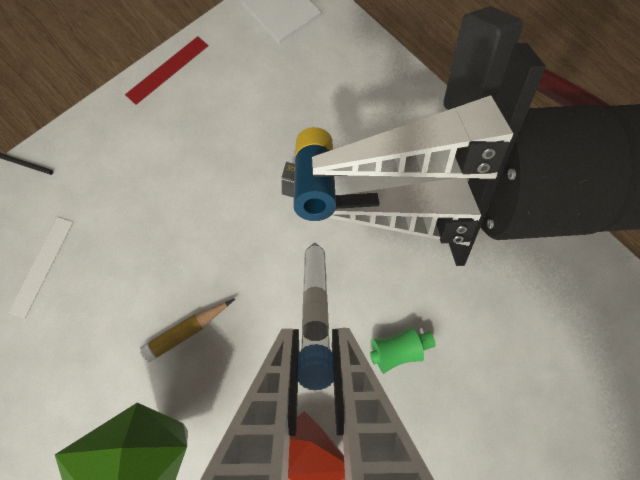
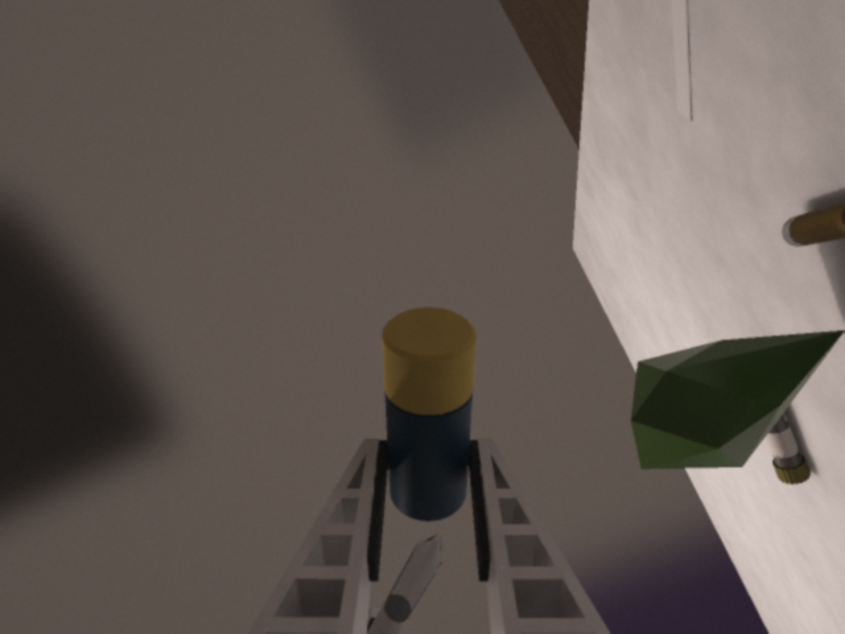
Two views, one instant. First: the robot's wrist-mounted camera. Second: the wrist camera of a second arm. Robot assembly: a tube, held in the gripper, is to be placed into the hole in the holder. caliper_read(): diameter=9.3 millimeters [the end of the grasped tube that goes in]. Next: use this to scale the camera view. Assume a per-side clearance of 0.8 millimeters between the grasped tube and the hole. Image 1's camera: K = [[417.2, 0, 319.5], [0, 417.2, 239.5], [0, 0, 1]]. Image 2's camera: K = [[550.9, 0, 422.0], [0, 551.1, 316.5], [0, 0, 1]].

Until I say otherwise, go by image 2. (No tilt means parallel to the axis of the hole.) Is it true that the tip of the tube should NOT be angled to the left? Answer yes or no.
no

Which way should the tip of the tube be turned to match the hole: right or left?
Left

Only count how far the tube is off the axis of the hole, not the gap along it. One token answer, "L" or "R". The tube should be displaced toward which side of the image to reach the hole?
L
